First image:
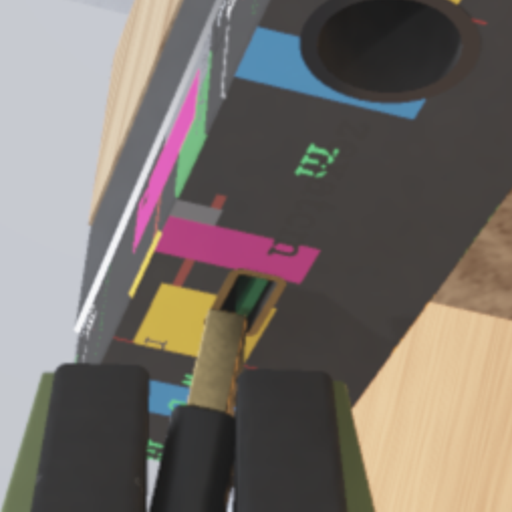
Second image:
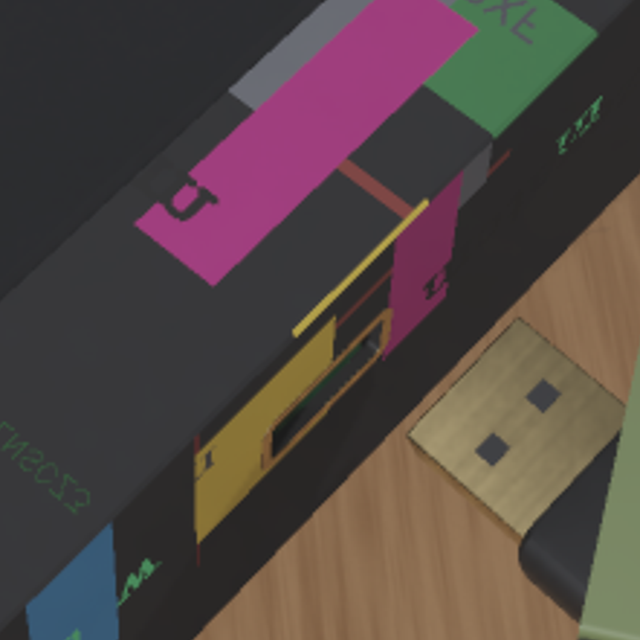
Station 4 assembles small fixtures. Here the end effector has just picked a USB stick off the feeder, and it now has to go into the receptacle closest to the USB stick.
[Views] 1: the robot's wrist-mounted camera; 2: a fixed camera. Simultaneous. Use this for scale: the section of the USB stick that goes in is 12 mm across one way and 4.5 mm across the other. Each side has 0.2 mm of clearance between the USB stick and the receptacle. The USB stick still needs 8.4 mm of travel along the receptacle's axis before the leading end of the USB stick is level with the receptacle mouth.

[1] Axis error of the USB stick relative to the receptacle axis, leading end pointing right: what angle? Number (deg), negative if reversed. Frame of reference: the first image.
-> 7
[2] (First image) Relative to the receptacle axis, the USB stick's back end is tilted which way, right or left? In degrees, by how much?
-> 7 degrees left
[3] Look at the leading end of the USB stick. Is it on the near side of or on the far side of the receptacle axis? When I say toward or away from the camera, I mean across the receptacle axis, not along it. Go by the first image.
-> Near side
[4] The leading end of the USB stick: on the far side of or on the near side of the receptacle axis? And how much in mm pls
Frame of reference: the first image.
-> 6 mm to the near side
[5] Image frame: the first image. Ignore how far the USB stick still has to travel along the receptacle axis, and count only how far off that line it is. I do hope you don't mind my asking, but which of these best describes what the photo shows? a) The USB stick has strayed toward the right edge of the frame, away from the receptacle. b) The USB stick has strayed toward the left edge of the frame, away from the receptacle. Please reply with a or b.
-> b
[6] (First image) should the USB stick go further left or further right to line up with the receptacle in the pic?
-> further right
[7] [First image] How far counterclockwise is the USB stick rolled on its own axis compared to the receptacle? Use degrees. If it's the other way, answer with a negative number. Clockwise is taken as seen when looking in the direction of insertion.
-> 15
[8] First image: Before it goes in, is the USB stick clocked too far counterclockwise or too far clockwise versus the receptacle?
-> counterclockwise
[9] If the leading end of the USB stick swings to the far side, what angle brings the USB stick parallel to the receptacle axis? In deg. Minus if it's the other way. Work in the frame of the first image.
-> 4
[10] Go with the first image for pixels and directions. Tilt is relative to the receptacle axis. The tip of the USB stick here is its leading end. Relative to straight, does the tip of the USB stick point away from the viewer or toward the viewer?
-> toward
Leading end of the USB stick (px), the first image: (227, 335)
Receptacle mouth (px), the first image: (243, 303)
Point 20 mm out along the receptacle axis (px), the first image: (233, 457)
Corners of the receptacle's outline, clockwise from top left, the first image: (238, 272), (278, 281), (248, 332), (210, 324)
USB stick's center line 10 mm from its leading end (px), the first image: (209, 416)
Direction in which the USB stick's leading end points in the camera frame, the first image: [0.21, -0.73, 0.65]
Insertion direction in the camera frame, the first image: [0.08, -0.69, 0.72]
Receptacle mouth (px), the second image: (326, 388)
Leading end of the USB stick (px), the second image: (466, 385)
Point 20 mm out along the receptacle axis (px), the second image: (539, 557)
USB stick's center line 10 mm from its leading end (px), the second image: (567, 471)
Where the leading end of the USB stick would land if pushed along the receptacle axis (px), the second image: (378, 317)
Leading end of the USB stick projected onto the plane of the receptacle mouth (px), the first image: (231, 273)
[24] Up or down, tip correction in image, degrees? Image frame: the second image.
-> Down 3°
